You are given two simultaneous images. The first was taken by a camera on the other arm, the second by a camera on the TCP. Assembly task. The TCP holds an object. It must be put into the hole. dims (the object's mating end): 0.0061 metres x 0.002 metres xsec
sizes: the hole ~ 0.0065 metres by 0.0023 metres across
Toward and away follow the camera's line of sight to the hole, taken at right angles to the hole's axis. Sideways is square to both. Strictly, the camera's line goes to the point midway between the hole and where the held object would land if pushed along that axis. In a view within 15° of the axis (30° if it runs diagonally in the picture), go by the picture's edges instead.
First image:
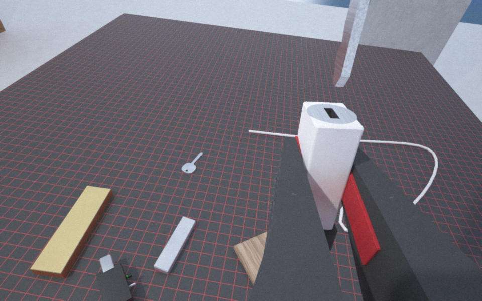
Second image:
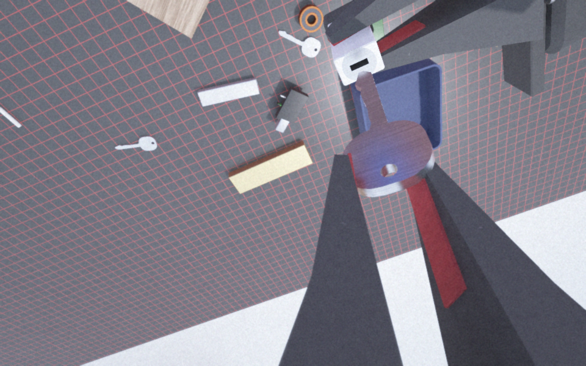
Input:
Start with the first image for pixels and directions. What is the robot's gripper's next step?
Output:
It's lined up and straight, so slide it straight in.
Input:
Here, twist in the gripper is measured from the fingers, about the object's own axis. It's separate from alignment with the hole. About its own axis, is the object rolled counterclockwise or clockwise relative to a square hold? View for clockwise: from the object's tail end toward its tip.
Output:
Counterclockwise
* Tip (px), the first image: (337, 85)
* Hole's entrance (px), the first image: (331, 113)
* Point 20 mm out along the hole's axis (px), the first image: (352, 25)
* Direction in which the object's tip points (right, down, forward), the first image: [-0.05, 0.85, 0.52]
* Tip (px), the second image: (361, 74)
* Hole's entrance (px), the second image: (359, 64)
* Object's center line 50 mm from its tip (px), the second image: (391, 178)
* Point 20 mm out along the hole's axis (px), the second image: (367, 94)
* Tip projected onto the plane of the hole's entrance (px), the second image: (359, 64)
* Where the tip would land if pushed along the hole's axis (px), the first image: (331, 113)
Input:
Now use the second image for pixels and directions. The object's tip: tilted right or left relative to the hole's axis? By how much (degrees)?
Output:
0°
